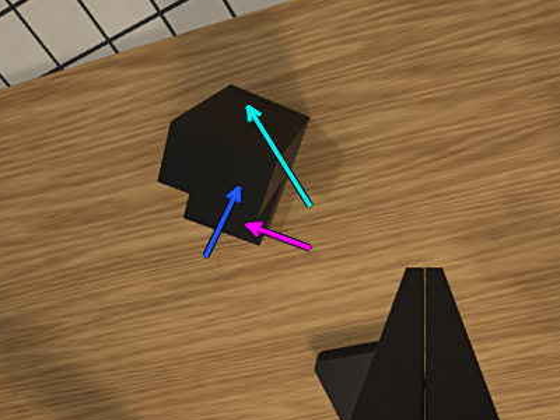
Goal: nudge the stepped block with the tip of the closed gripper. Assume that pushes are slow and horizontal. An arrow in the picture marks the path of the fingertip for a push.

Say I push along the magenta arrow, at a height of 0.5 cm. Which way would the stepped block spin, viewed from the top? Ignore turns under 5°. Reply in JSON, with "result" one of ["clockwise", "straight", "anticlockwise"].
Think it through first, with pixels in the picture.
The push goes from [308, 247] to [248, 225].
In the picture, it goes mostly left.
The center of mass is at [241, 162]. Projected to the push's height, it's at [253, 148].
The push's line passes below the center of mass.
Pushing left, below the center of mass, turns it clockwise.
Answer: {"result": "clockwise"}
